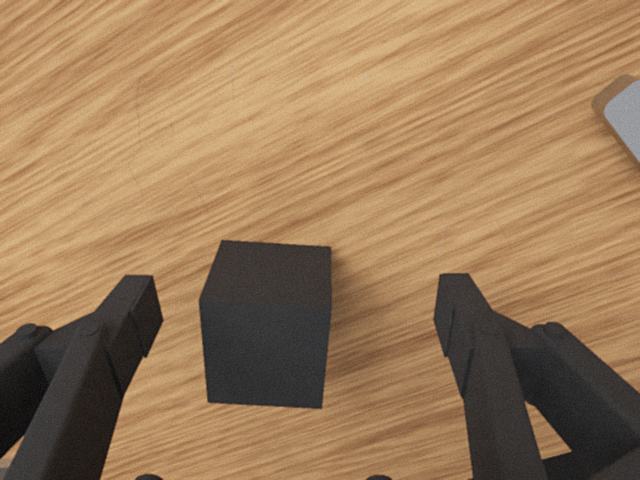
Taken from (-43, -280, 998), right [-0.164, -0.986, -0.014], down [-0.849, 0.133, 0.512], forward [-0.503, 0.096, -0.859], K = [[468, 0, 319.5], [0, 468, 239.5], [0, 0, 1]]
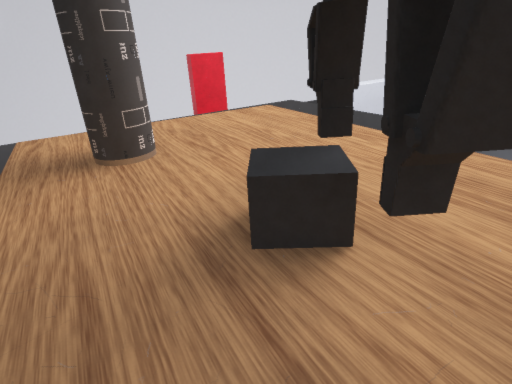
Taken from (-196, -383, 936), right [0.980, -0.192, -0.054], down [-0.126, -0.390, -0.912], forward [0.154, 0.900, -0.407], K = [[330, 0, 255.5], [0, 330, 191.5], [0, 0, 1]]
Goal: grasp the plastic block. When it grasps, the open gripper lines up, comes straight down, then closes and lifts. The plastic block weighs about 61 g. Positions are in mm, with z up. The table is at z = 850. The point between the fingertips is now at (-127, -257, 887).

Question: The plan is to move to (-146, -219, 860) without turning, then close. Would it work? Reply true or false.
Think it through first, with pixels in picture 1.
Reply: Open fingertips: (101, 307) and (320, 306)
Their height above the table: 10 mm
Way in: a finger hits the plastic block at (319, 336).
Answer: false

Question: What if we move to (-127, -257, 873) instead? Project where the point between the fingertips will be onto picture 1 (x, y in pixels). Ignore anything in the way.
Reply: (298, 271)

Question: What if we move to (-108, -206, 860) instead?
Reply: (142, 225)
